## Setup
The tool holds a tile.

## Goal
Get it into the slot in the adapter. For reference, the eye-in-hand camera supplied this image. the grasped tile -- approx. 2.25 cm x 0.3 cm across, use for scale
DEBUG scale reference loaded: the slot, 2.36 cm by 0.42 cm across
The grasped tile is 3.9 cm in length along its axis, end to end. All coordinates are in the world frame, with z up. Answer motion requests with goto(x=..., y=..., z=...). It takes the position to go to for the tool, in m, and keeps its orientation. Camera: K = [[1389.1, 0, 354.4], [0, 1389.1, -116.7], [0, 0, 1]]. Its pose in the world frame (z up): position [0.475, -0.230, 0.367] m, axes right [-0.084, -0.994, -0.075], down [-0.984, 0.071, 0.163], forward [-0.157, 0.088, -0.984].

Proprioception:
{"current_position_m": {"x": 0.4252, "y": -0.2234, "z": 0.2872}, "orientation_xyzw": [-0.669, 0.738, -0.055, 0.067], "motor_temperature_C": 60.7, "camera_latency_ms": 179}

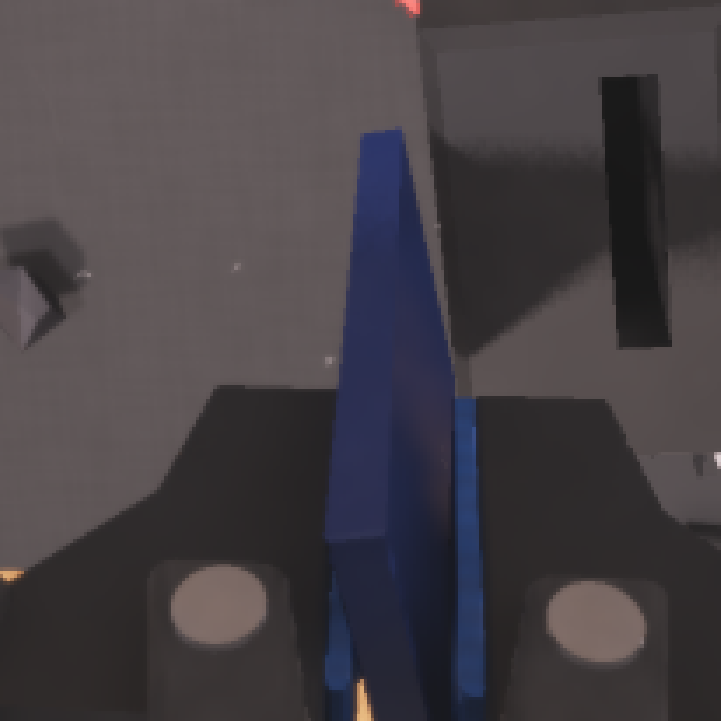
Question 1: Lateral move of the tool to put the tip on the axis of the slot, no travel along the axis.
goto(x=0.4272, y=-0.2407, z=0.2876)
